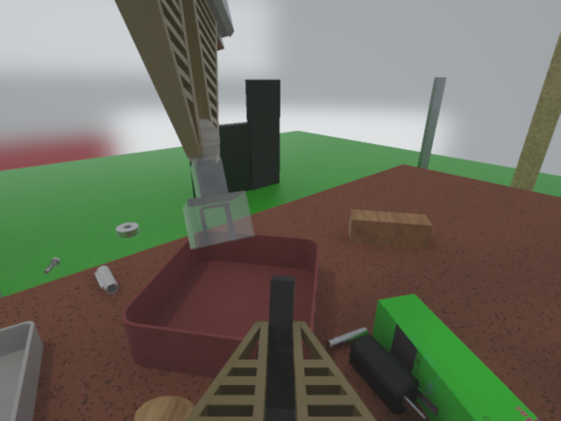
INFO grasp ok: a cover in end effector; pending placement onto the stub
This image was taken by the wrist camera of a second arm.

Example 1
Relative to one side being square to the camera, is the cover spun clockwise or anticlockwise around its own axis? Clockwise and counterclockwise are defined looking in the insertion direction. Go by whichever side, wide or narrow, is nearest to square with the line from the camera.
Anticlockwise

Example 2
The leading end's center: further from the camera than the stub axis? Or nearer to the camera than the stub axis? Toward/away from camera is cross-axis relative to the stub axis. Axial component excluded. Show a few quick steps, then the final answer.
Leading end at [221, 243], stub at [283, 278]
Gap along the axis ≈ 12.2 mm
Pushed straight on, it lands at [219, 279]
Its miss has a component of 3.1 px nearer to the camera
Scale that way ≈ 0.62 px/mm
Offset = 3.1 / 0.62 = 5.0 mm
=> Nearer

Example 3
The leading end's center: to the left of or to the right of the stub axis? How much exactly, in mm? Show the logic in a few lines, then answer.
Leading end at [221, 243], stub at [283, 278]
Gap along the axis ≈ 12.2 mm
Pushed straight on, it lands at [219, 279]
Its miss has a component of 63.4 px to the left
Scale that way ≈ 2.89 px/mm
Offset = 63.4 / 2.89 = 21.9 mm
=> Left, 21.9 mm

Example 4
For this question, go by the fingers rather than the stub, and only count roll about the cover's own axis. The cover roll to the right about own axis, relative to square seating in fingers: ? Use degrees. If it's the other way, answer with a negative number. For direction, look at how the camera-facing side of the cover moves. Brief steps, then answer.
Across its leading end, its midline runs from [193, 249] to [247, 237]
Square in the fingers, that would run from [195, 248] to [248, 237]
So it's rolled about 29° to the right
=> +29

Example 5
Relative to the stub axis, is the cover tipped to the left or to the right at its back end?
Left

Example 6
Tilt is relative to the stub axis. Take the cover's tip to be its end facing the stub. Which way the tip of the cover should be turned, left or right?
It should be turned to the left.

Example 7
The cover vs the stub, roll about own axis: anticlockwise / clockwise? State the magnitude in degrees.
Anticlockwise, 28 deg

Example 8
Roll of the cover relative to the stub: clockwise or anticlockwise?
Anticlockwise

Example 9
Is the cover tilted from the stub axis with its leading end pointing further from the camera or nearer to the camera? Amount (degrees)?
Nearer, 4 deg

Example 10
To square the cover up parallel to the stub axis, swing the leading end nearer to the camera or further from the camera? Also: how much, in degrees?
Further, 4 deg

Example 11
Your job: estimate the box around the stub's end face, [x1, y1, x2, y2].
[270, 275, 295, 281]

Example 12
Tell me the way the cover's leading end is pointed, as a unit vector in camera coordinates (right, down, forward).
[0.21, 0.98, -0.06]

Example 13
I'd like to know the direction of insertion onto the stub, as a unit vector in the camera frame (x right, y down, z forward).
[-0.05, 1.00, -0.01]

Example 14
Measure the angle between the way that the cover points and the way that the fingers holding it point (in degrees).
3 deg

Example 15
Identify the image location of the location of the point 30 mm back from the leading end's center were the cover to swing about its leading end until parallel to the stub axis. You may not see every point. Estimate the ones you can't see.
[225, 154]

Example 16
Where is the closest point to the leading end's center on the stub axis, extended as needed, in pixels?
[284, 244]

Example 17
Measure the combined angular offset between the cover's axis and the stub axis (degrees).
15 deg

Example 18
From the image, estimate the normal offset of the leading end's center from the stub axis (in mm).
22.5 mm
